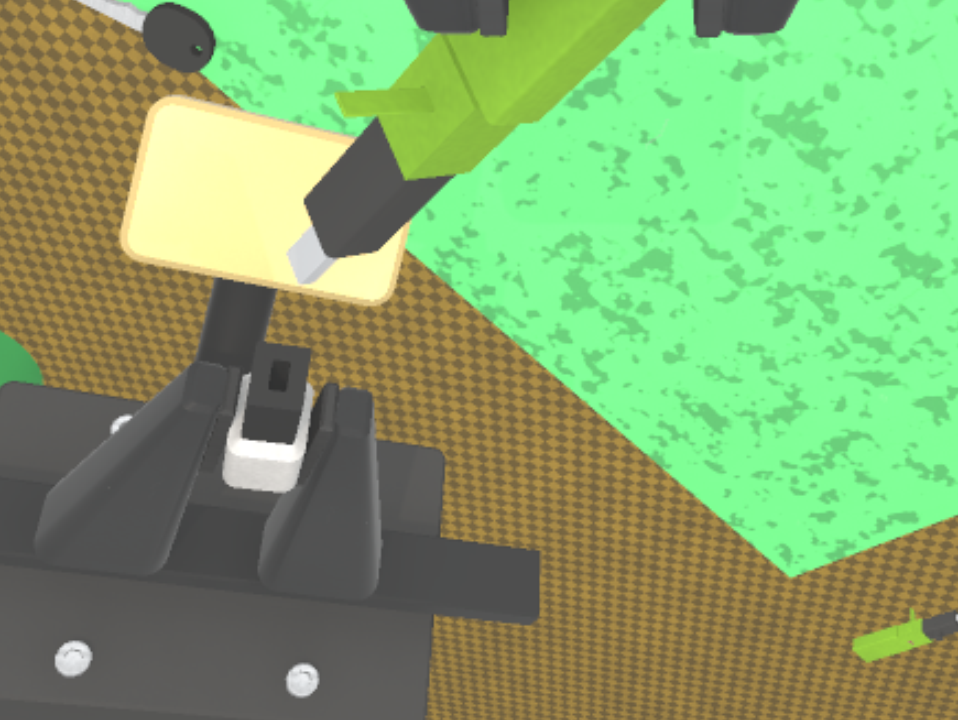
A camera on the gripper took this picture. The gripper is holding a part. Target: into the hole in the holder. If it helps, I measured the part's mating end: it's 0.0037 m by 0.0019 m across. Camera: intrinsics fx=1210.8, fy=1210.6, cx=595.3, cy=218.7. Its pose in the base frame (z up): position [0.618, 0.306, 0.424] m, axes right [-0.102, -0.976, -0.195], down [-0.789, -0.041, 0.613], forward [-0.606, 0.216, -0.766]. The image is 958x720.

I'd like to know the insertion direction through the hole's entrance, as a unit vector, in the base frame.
[-0.87, 0.44, -0.22]
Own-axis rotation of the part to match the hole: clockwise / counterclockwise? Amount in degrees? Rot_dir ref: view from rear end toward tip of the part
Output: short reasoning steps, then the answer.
Across its tip, its midline runs from x=293, y=250 to x=307, y=284
Matched to the hole, that would run from x=302, y=251 to x=297, y=284
So it's rolled about 30° counterclockwise
Final answer: Clockwise, 30°
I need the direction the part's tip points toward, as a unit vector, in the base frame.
[-0.71, 0.70, -0.10]
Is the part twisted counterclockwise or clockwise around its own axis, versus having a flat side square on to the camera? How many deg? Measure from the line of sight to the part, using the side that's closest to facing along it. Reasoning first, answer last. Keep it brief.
Across its tip, its midline runs from x=293, y=250 to x=307, y=284
Square to the camera, that would run from x=285, y=254 to x=314, y=280
So it's rolled about 32° clockwise
Final answer: Clockwise, 32°
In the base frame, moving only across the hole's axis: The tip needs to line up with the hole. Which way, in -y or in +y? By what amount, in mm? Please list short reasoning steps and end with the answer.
Move right ≈ 0.1 mm, along [-0.39, -0.89, -0.24]
Move away from the camera ≈ 2.8 mm, along [0.30, 0.12, -0.95]
y: 0.1 × -0.89 + 2.8 × 0.12 = 0.2 mm
Final answer: +y, 0.2 mm
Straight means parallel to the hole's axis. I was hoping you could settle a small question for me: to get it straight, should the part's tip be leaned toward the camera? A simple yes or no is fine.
No
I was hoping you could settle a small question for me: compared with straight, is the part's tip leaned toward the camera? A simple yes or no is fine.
Yes
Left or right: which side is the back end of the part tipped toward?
Right
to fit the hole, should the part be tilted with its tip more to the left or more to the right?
right
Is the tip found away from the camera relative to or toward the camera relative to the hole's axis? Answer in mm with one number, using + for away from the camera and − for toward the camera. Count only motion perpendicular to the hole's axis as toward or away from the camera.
-2.8
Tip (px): x=300, y=267
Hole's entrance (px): x=279, y=375
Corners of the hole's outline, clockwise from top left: x=272, y=359, x=291, y=361, x=286, y=392, x=267, y=389
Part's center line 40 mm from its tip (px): x=530, y=26
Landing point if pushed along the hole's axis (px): x=274, y=397
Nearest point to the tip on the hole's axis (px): x=306, y=243
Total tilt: 19°
